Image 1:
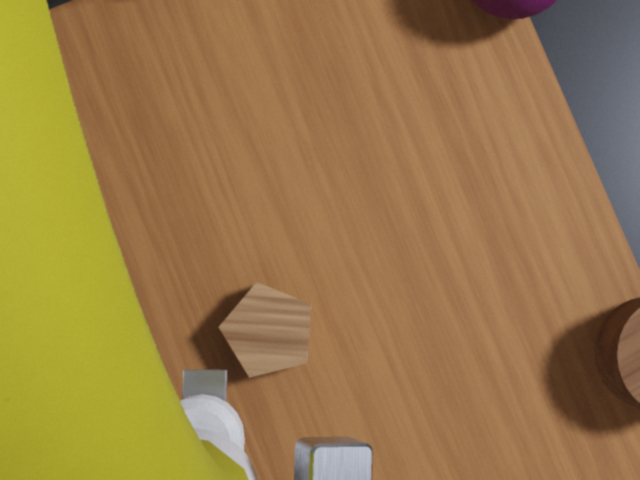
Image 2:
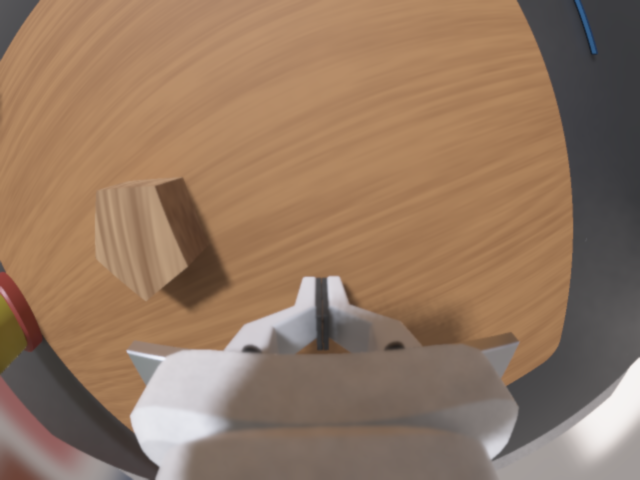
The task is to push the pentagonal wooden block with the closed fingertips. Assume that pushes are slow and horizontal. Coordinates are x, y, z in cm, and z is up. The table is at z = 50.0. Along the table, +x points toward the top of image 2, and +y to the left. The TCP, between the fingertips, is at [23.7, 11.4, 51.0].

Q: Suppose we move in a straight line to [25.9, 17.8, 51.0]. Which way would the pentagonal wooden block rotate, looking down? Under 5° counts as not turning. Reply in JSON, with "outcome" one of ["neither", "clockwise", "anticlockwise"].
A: {"outcome": "neither"}

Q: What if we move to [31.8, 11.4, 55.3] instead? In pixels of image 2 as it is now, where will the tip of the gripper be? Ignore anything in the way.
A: [325, 57]
